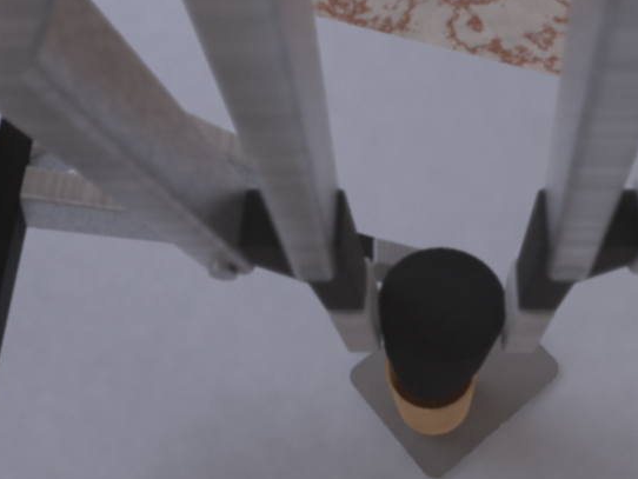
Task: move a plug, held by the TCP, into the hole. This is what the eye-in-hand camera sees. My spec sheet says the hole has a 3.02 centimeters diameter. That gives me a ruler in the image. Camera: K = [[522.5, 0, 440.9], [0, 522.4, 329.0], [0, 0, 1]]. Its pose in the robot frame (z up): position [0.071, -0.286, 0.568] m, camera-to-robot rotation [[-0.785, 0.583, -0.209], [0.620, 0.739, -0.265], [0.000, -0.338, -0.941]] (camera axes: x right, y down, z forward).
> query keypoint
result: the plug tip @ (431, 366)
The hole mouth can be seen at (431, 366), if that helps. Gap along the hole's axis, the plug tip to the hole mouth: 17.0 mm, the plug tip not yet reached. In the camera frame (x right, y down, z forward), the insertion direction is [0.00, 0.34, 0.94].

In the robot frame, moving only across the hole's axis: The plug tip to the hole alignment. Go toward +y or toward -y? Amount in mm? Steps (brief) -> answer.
Move to the right ≈ -0.2 mm, along [-0.78, 0.62, 0.00]
Move toward the bottom of the picture ≈ -4.7 mm, along [0.62, 0.78, 0.00]
y: -0.2 × 0.62 + -4.7 × 0.78 = -3.8 mm
Answer: -y, 3.8 mm
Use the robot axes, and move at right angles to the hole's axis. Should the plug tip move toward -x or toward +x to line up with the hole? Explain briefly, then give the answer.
Move to the right ≈ -0.2 mm, along [-0.78, 0.62, 0.00]
Move toward the bottom of the picture ≈ -4.7 mm, along [0.62, 0.78, 0.00]
x: -0.2 × -0.78 + -4.7 × 0.62 = -2.8 mm
Answer: -x
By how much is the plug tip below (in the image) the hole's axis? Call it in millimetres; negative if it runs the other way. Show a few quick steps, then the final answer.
Tip at (431, 366), hole at (431, 366)
Gap along the axis ≈ 17.0 mm
Pushed straight in, it lands at (432, 379)
Its miss has a component of 13.1 px toward the bottom of the picture
Scale that way ≈ 2.77 px/mm
Offset = 13.1 / 2.77 = 4.7 mm
Answer: 4.7
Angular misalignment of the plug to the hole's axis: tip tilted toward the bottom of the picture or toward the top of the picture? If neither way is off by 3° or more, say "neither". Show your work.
Tip at (431, 366)
30 mm back along its center line: (438, 327)
If it were straight, that would be at (429, 335)
The difference has a component of 8.5 px toward the top of the picture
At about 3.57 px/mm, that's 8.5 / 3.57 = 2.4 mm
Its rear end leans asin(2.4 / 30) = 5° that way, so its tip points toward the bottom of the picture
Answer: down
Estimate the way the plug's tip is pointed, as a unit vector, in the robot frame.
[0.11, 0.01, -0.99]
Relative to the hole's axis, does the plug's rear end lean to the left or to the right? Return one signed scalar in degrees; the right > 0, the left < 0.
5
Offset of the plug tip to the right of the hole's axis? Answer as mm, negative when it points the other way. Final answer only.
0.2
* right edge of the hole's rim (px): (474, 366)
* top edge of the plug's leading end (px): (431, 334)
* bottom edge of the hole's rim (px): (431, 409)
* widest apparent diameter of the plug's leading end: 70 px
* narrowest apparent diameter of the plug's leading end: 66 px
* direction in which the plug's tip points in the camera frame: [-0.08, 0.41, 0.91]
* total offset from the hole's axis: 4.7 mm
